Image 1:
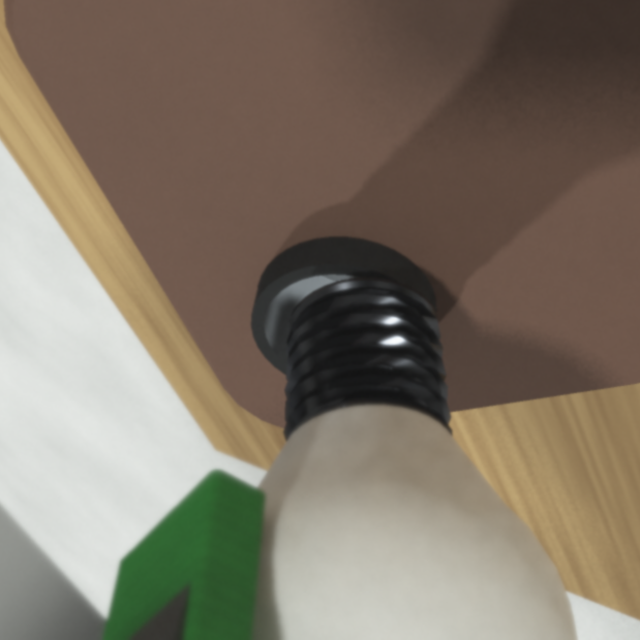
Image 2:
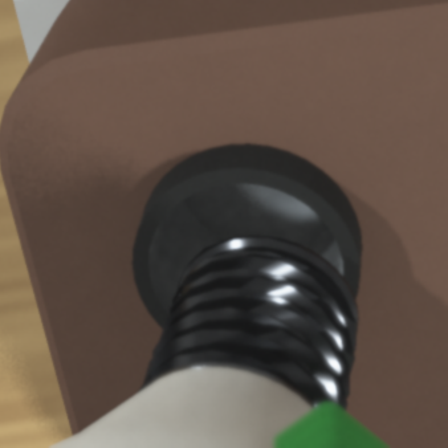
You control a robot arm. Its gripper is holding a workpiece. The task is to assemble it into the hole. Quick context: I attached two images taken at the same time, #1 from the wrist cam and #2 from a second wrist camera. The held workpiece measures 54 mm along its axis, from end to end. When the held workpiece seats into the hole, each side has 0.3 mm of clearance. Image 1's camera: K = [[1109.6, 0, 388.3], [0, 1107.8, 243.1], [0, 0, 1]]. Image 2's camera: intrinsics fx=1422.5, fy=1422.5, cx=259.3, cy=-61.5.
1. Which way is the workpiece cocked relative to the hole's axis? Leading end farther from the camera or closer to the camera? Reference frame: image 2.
Closer
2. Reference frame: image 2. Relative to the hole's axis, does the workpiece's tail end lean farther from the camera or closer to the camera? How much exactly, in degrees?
Farther, 7°
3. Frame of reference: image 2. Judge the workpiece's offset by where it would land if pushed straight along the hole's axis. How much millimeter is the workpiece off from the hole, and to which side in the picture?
2.6 mm to the right
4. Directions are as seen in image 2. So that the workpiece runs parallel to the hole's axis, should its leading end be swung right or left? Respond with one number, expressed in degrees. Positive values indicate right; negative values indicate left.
-4
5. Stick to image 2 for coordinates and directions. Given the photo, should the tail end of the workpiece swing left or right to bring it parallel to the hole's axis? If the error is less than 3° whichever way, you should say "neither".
Right
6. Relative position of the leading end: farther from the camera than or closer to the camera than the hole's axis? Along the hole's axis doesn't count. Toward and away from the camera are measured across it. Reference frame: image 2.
Farther
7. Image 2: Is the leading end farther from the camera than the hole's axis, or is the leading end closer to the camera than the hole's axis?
Farther
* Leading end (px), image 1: (363, 325)
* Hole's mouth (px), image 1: (342, 332)
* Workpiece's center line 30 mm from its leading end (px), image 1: (374, 578)
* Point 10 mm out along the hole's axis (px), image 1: (332, 400)
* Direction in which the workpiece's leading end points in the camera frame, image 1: [-0.05, -0.71, 0.70]
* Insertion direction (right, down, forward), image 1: [0.07, -0.66, 0.75]
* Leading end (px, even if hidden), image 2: (268, 305)
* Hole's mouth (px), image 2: (245, 269)
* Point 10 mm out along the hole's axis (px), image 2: (232, 337)
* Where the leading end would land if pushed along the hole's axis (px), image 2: (270, 297)
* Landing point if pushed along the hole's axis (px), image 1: (364, 317)
